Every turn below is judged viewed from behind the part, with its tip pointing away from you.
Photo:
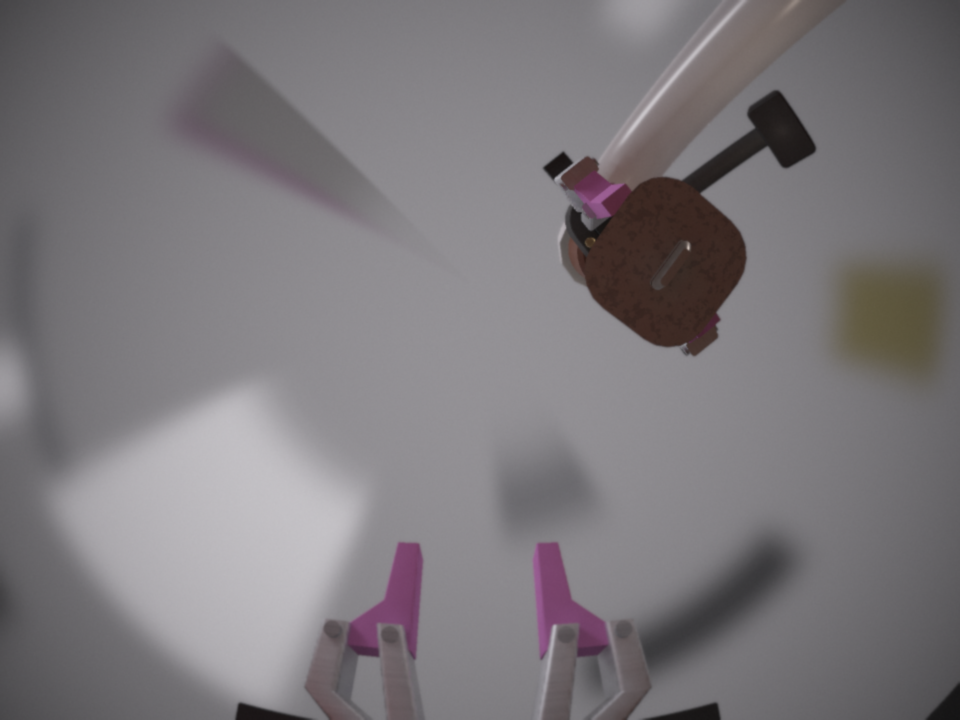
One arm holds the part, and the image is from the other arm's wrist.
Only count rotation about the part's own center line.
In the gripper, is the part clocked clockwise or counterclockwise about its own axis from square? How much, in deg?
Clockwise, 16.1°
